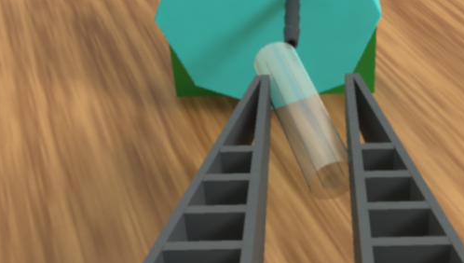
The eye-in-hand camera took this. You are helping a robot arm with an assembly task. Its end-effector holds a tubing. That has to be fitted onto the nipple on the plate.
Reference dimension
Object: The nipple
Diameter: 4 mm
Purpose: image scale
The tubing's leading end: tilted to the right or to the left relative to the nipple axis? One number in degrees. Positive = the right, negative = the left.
-18
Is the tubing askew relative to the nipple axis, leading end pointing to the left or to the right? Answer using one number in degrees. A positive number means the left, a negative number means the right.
18
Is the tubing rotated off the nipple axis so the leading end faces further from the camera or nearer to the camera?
Nearer
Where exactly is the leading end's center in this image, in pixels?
[275, 59]
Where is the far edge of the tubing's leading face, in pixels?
[273, 76]
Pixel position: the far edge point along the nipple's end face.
[290, 49]
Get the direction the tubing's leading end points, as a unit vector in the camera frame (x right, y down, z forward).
[-0.32, -0.60, 0.73]
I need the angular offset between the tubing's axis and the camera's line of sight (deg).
39
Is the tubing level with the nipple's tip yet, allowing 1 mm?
No
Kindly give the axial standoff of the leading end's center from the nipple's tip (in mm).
7.0
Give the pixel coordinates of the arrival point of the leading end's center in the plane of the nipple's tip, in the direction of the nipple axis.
[276, 43]
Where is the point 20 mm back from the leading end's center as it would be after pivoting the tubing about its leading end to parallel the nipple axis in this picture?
[271, 112]
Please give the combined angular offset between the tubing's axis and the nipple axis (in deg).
19
